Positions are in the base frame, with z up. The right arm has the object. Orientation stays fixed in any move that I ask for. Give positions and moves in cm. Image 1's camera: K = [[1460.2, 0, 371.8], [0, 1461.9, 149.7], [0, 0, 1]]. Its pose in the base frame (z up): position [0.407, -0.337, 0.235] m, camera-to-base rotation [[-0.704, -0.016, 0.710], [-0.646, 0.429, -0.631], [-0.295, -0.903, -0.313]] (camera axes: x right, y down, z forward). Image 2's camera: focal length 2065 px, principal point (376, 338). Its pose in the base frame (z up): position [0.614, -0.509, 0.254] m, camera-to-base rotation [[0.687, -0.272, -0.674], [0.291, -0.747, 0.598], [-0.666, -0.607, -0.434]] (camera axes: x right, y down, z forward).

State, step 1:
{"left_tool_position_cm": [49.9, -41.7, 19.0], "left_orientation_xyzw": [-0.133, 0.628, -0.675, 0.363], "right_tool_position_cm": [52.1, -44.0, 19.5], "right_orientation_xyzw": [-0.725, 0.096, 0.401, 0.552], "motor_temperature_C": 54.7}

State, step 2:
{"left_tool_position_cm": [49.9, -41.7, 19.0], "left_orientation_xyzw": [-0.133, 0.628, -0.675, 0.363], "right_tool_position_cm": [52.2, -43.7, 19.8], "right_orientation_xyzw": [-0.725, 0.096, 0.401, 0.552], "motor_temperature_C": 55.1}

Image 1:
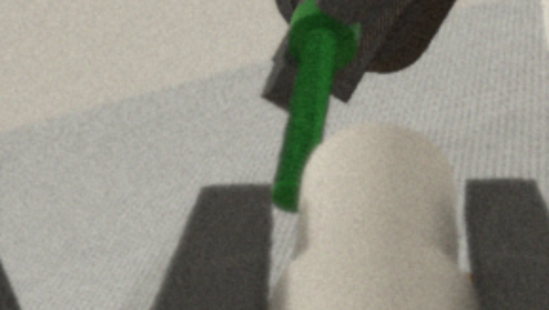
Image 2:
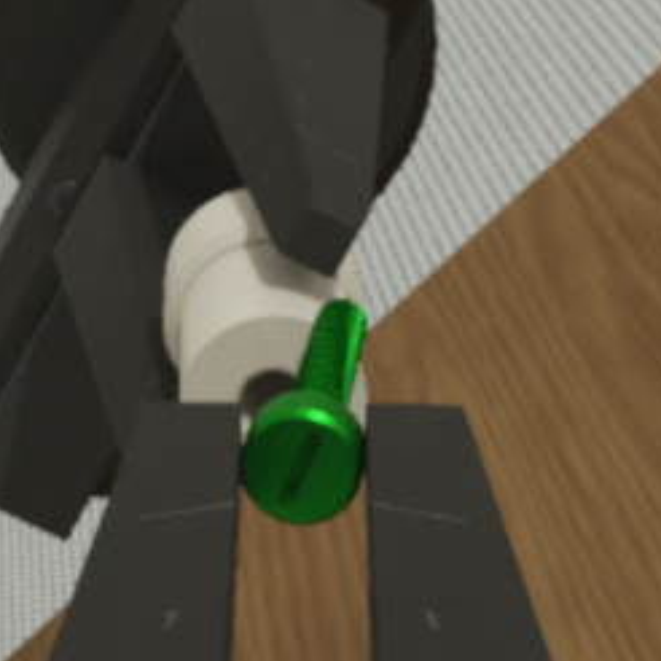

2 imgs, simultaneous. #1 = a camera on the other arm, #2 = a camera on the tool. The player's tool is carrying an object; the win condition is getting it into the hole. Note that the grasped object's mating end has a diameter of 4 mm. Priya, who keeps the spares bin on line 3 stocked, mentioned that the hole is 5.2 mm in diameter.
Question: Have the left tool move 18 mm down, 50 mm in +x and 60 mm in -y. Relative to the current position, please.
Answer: [5.0, -6.0, -1.8]
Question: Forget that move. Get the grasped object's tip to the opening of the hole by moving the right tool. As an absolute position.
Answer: [51.5, -44.2, 19.7]
